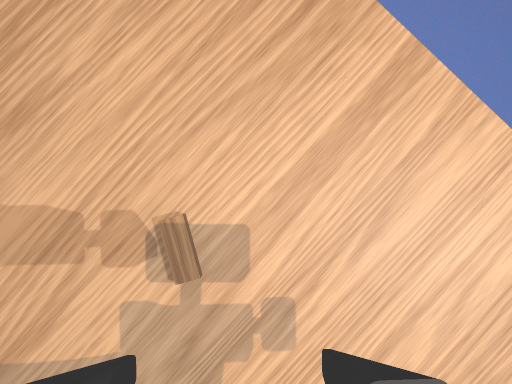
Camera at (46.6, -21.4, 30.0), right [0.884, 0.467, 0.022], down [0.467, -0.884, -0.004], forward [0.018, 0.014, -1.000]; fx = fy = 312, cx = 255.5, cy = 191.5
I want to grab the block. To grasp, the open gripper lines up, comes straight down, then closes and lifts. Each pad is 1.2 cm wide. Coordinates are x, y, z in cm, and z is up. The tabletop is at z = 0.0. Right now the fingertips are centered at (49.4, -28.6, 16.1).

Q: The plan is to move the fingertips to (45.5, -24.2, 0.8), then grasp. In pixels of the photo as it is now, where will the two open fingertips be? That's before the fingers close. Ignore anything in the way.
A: (180, 214) and (268, 212)

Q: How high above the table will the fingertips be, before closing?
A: 0.8 cm

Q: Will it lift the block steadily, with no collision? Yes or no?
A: No

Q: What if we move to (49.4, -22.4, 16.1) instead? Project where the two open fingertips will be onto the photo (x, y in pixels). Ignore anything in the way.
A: (201, 244) and (385, 239)

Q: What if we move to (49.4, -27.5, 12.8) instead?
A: (167, 317) and (316, 313)

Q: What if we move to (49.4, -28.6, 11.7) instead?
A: (163, 325) and (304, 321)

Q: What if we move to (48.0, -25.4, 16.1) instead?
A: (141, 289) and (326, 285)

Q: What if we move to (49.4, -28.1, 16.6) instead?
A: (138, 363) and (329, 357)

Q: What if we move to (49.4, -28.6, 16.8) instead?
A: (130, 376) and (325, 370)
